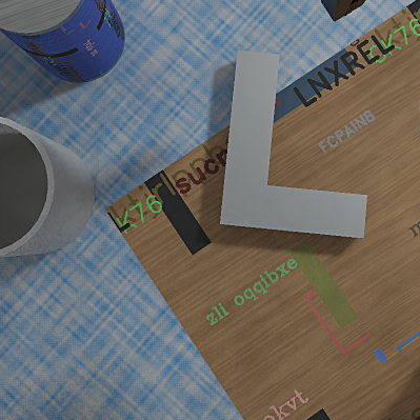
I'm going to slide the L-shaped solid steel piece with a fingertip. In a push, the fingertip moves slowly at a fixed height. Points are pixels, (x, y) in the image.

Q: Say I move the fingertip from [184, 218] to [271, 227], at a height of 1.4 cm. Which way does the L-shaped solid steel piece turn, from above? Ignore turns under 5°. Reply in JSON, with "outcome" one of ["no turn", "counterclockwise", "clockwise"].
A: {"outcome": "counterclockwise"}

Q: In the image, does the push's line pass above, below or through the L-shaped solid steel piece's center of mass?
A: Below it

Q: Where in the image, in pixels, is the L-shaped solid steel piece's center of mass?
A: [272, 166]

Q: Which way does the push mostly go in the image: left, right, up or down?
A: right
